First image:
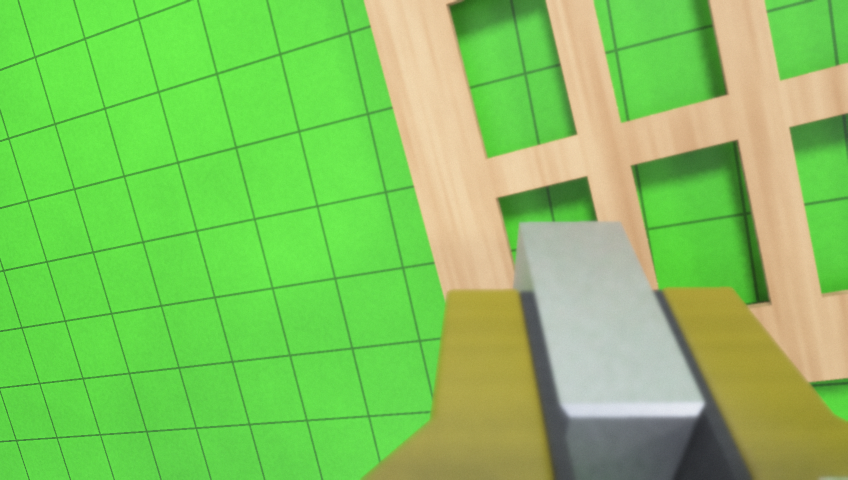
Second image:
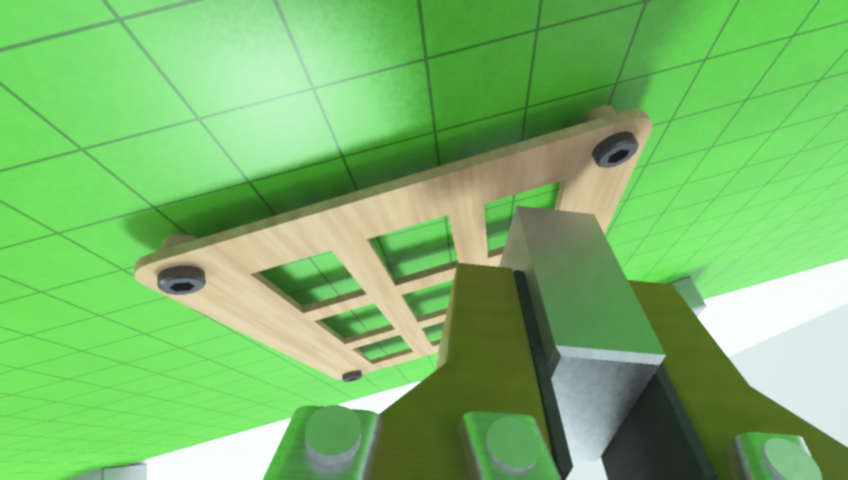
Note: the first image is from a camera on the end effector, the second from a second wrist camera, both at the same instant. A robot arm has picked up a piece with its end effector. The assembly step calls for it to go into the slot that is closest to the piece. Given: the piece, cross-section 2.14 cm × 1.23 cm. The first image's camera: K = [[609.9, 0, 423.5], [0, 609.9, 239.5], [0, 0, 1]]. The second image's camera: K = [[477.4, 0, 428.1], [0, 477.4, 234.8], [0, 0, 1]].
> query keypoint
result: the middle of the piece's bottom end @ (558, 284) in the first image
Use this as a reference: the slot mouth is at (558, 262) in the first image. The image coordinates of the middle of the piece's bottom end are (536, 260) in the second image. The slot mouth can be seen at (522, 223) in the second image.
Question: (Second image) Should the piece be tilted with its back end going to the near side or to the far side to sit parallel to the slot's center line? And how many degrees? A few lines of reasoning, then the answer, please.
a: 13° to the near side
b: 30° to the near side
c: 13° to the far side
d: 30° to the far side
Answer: If it were straight, the piece would be seen about 71° from end-on
It's seen about 41° from end-on
Its back end leans 71 - 41 = 30° to the near side, so its leading end points to the far side
Final answer: d
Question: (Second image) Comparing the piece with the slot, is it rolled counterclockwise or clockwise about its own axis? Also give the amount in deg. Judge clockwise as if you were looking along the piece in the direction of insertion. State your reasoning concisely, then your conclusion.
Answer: Across its leading end, its midline runs from (504, 257) to (567, 263)
Matched to the slot, that would run from (503, 265) to (568, 255)
So it's rolled about 19° clockwise
Final answer: Clockwise, 19°
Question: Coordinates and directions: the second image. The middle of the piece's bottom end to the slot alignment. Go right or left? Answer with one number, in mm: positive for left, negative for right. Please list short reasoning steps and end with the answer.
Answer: Leading end at (536, 260), slot at (522, 223)
Gap along the axis ≈ 7.8 mm
Pushed straight in, it lands at (520, 220)
Its miss has a component of 0.8 px left
Scale that way ≈ 5.78 px/mm
Offset = 0.8 / 5.78 = 0.1 mm
Final answer: -0.1
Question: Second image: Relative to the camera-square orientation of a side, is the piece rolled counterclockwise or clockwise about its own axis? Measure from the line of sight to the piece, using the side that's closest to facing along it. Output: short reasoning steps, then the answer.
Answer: Across its leading end, its midline runs from (504, 257) to (567, 263)
Square to the camera, that would run from (504, 268) to (568, 251)
So it's rolled about 27° clockwise
Final answer: Clockwise
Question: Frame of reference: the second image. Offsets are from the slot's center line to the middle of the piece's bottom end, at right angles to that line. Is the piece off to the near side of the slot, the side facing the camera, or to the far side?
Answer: near
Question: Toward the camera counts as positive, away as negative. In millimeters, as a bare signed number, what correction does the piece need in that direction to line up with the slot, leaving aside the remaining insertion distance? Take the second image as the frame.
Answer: -1.4
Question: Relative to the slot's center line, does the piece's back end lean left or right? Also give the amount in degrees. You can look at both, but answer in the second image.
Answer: Left, 4°
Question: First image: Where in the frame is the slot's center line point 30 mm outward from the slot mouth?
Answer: (528, 331)
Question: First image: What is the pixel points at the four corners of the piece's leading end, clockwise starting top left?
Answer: (524, 223), (611, 222), (587, 337), (512, 338)
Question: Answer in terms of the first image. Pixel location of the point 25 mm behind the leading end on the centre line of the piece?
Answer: (603, 447)
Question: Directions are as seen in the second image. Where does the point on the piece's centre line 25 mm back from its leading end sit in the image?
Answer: (572, 386)
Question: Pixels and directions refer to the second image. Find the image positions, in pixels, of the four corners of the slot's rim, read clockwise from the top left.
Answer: (484, 204), (566, 179), (552, 239), (487, 258)
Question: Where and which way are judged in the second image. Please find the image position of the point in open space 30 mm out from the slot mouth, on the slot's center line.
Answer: (590, 394)
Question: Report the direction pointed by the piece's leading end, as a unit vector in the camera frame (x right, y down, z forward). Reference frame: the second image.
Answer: [0.00, -0.59, 0.81]
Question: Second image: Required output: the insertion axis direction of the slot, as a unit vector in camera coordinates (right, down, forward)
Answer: [-0.25, -0.86, 0.44]
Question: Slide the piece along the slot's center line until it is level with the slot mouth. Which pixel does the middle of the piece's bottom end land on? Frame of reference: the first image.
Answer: (563, 270)
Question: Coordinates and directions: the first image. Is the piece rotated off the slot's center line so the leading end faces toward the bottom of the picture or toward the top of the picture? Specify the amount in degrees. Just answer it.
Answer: Up, 24°
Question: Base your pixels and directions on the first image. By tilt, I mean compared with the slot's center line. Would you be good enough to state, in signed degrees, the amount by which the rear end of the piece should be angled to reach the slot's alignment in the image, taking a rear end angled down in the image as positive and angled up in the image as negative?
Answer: -24°
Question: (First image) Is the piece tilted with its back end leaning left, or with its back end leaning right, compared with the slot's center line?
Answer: Right
